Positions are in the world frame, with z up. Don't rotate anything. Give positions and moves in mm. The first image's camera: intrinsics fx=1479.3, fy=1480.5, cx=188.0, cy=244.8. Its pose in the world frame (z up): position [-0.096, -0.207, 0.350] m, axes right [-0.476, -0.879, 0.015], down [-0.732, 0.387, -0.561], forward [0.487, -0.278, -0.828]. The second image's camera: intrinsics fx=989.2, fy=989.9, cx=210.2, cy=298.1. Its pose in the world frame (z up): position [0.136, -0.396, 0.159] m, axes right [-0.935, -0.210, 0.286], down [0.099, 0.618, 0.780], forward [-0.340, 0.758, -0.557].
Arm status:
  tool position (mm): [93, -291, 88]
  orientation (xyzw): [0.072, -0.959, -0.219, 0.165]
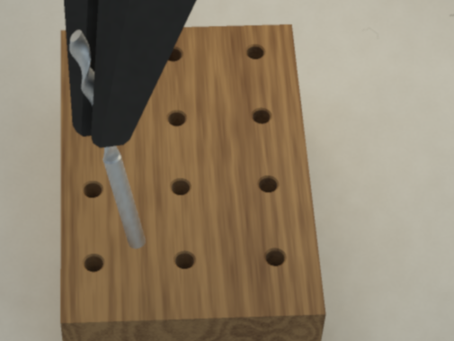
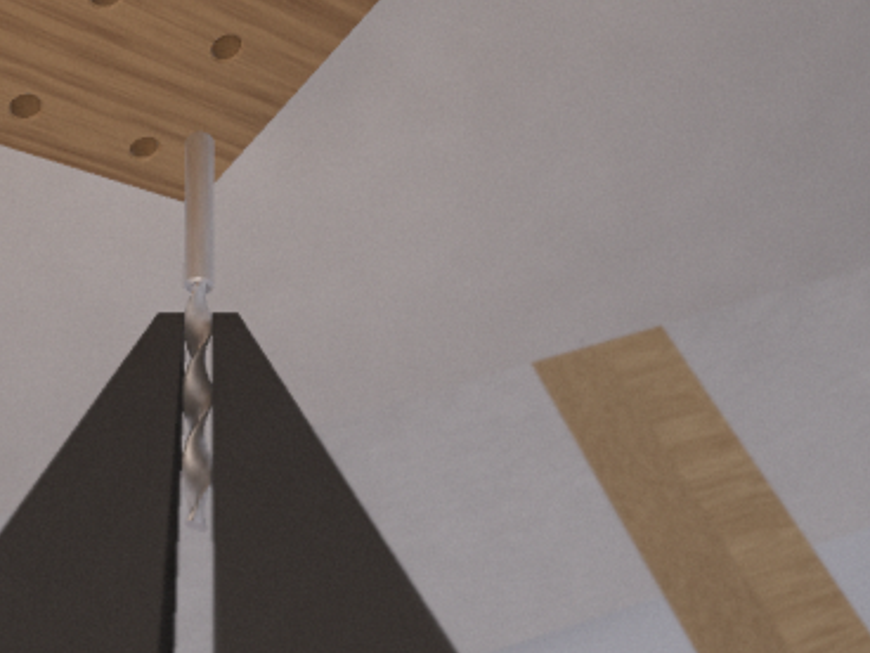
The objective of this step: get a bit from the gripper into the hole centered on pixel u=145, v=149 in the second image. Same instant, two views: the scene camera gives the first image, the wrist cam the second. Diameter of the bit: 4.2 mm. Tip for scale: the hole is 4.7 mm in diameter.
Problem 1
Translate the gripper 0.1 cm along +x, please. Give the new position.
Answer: [94, -291, 88]
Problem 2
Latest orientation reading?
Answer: [0.072, -0.959, -0.219, 0.165]
